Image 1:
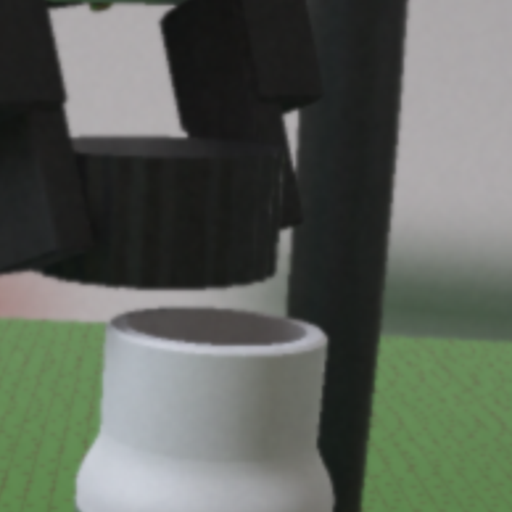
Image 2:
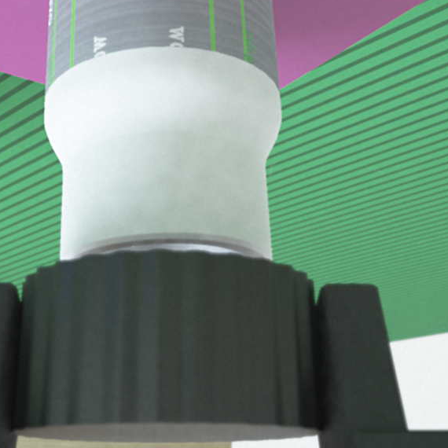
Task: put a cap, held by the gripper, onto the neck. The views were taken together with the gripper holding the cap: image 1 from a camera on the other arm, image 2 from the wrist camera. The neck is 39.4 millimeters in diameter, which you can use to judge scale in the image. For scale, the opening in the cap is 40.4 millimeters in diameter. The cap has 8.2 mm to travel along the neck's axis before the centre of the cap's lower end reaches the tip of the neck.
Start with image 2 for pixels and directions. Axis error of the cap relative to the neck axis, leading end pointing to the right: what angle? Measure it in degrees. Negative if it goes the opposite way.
+2
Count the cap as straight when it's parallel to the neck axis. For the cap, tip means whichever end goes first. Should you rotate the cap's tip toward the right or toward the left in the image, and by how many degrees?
Toward the left, 2°
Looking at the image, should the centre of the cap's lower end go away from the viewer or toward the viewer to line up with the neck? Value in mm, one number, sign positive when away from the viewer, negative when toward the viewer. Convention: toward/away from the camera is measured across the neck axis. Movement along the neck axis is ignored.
+17.4
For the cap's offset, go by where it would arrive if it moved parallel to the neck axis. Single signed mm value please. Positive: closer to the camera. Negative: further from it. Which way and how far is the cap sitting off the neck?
17.4
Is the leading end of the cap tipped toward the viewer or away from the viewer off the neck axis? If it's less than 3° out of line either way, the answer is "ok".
ok
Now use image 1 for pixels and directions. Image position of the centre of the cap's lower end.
(151, 267)
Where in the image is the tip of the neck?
(215, 326)
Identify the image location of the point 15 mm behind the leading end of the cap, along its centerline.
(154, 184)
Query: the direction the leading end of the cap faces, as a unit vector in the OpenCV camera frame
[-0.02, 0.94, 0.33]
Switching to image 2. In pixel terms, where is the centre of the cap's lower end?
(168, 290)
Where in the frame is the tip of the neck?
(166, 269)
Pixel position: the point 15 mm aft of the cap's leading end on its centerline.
(168, 386)
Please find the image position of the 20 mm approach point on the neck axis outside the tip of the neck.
(168, 379)
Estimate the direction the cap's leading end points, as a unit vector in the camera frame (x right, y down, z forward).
[0.00, -0.92, 0.39]
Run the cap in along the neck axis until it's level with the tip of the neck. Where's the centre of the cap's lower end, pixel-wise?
(167, 241)
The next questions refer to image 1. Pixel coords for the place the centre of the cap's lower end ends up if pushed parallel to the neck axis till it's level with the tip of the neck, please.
(148, 310)
